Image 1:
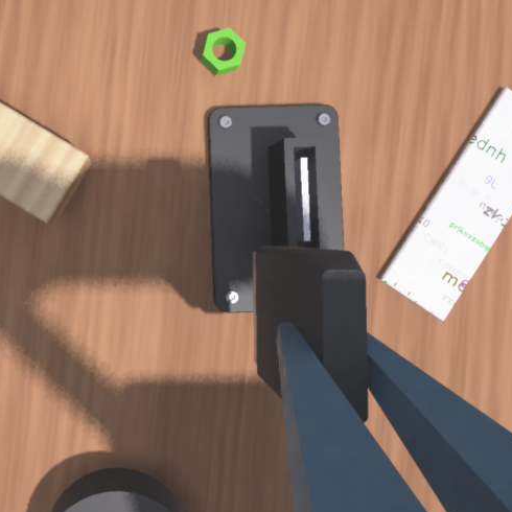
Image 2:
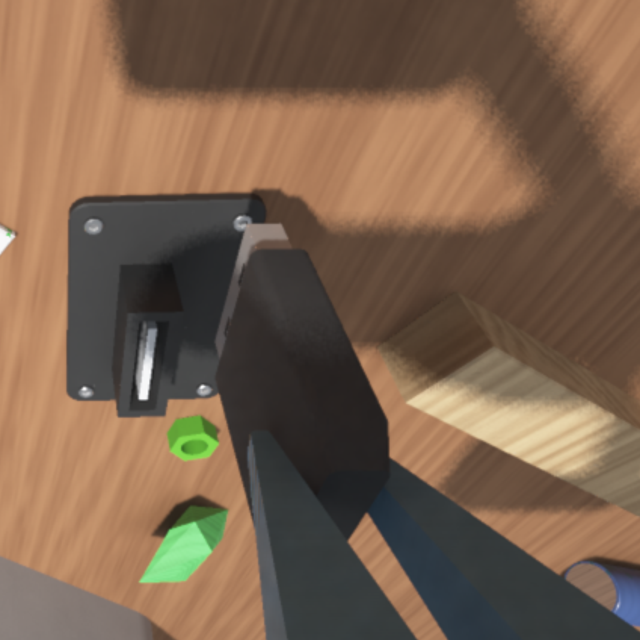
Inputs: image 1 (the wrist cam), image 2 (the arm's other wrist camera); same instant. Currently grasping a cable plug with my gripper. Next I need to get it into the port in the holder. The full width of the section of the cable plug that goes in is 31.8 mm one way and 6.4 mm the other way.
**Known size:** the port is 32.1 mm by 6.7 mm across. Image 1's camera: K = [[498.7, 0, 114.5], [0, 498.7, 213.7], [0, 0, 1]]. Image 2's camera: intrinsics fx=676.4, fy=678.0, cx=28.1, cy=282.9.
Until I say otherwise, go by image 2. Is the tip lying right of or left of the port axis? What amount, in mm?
right, 24 mm
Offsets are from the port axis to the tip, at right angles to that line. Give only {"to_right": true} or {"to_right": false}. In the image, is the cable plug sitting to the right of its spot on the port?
{"to_right": true}
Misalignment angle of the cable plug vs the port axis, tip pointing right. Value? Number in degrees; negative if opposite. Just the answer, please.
0
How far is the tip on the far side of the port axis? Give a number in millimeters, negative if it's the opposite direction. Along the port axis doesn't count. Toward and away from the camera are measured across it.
-25
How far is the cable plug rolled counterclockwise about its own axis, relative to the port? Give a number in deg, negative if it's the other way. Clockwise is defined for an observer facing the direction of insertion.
-2
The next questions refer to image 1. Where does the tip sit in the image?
[264, 306]
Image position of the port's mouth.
[306, 199]
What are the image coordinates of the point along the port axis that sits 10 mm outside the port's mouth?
[320, 196]
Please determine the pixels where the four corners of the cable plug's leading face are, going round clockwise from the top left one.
[252, 251], [274, 251], [275, 361], [253, 361]
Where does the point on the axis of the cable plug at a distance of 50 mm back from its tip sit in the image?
[342, 345]
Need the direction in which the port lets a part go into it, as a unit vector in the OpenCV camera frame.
[0.00, 0.04, 1.00]
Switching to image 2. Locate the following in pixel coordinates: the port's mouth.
[148, 368]
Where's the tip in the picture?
[245, 286]
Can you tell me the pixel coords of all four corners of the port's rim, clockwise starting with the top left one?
[139, 321], [169, 321], [155, 410], [129, 410]
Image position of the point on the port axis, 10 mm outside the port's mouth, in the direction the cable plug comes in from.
[153, 402]
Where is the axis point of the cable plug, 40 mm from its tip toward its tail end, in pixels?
[305, 459]
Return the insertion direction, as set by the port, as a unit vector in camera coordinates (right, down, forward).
[0.00, -0.67, 0.74]
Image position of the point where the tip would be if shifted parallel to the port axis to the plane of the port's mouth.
[238, 268]
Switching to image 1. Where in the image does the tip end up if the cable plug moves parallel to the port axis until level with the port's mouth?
[258, 303]
